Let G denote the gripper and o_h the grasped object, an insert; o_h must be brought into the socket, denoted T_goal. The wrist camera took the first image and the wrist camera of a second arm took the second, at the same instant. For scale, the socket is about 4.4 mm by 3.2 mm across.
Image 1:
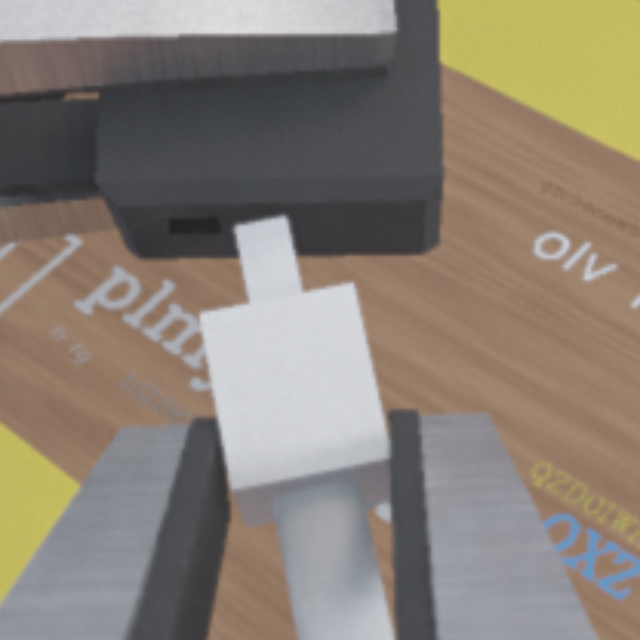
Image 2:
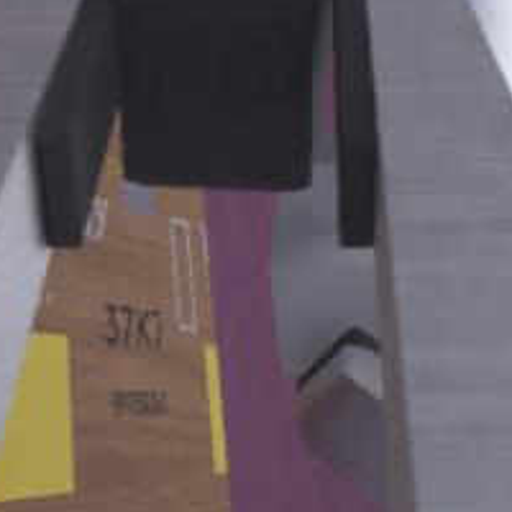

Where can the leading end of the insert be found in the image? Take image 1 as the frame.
[262, 228]

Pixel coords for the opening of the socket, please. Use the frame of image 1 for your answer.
[192, 226]

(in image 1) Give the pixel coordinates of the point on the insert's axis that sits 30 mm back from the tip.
[342, 620]

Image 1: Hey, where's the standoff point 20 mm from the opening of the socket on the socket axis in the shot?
[187, 475]

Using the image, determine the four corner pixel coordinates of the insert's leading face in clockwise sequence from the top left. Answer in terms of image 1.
[234, 225], [286, 215], [288, 231], [238, 241]

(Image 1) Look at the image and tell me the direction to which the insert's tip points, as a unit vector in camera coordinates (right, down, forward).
[-0.21, -0.93, 0.31]

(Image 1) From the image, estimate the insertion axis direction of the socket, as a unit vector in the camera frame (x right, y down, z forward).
[-0.02, -0.97, 0.26]

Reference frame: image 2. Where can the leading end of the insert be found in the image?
[324, 149]

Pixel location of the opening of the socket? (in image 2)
[247, 154]

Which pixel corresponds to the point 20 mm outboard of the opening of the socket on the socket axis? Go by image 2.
[250, 368]

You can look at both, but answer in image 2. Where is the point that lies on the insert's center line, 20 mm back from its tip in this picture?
[339, 320]

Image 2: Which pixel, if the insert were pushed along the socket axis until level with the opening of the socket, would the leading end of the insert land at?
[324, 120]

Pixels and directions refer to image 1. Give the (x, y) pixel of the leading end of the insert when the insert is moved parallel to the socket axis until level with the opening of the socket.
[262, 195]

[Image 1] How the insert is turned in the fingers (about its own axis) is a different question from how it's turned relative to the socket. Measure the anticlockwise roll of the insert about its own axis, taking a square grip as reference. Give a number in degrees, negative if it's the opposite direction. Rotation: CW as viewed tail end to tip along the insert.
0

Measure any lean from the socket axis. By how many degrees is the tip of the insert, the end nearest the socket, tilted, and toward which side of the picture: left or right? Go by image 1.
10° to the left

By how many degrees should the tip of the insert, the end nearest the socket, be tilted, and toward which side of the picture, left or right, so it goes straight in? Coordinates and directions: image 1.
10° to the right

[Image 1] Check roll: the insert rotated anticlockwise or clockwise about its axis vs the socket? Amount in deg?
0 degrees

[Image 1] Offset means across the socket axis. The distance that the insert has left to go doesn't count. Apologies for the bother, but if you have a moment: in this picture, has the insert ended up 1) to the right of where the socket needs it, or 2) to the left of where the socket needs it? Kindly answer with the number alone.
1

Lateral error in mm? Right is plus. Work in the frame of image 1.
5.3 mm

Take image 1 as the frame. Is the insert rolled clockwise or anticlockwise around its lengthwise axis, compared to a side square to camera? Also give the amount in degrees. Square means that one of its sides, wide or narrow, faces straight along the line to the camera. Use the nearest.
Unclear from this view: somewhere between 15 degrees clockwise and 14 degrees anticlockwise. I'd look again from closer, or from another side.

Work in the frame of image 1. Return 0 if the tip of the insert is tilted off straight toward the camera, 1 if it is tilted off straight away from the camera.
1

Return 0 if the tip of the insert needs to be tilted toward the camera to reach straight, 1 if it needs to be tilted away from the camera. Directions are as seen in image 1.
0

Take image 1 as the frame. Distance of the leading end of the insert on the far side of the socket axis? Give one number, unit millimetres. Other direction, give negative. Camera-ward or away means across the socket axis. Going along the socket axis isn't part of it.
-6.2

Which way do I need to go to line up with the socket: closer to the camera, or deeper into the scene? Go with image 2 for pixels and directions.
Closer to the camera.

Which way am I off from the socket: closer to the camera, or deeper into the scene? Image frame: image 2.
Deeper into the scene.

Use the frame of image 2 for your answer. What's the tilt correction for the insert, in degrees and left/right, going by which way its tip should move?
5° right

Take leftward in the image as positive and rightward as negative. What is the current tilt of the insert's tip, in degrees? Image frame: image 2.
5°
